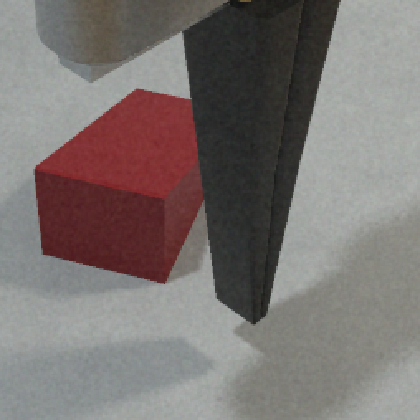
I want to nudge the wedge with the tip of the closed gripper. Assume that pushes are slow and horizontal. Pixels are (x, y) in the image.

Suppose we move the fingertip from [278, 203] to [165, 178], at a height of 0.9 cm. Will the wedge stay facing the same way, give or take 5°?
No.
